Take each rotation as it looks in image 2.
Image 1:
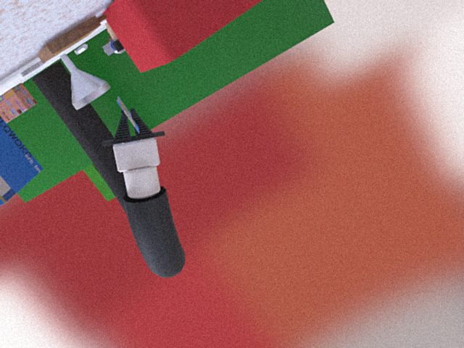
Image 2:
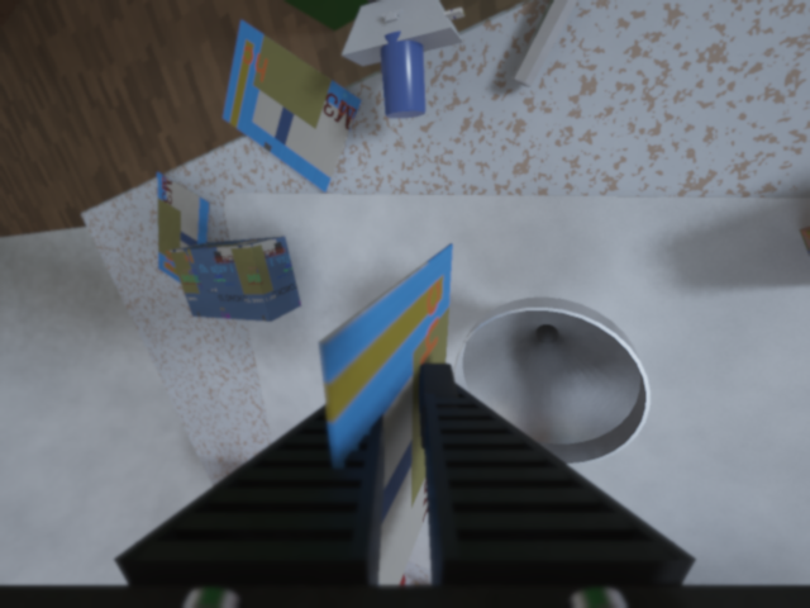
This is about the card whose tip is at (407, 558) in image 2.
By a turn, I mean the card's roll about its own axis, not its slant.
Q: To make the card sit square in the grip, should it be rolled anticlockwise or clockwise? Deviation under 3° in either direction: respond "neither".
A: Anticlockwise
